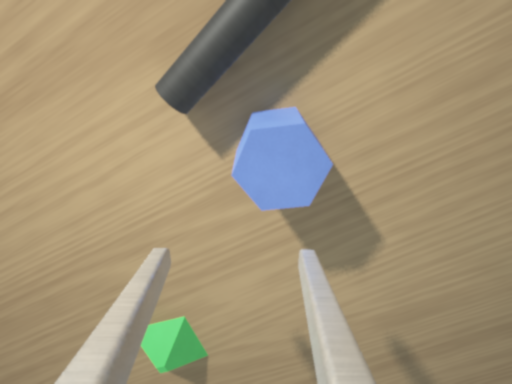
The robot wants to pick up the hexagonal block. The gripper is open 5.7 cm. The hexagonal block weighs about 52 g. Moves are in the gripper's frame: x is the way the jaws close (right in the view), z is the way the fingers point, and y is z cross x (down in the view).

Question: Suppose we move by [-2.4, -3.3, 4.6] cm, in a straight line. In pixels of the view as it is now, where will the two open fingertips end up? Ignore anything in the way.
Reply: [140, 150] and [247, 151]

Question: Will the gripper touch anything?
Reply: Yes.
